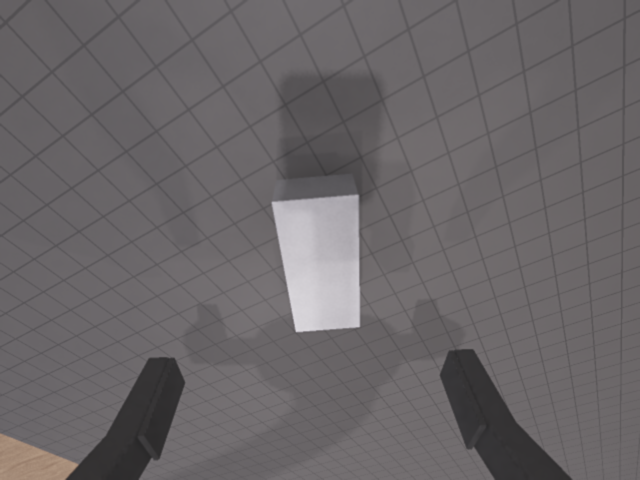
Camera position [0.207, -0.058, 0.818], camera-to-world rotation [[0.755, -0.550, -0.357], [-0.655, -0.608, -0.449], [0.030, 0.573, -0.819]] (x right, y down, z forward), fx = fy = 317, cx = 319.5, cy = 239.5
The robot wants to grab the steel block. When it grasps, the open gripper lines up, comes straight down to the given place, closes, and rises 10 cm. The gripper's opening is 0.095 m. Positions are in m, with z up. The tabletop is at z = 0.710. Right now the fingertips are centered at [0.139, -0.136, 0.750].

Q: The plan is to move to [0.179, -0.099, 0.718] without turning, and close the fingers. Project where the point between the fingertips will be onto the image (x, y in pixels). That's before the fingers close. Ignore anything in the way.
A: [328, 191]

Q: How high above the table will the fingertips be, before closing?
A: 0.008 m

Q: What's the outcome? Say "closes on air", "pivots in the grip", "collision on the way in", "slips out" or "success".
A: success
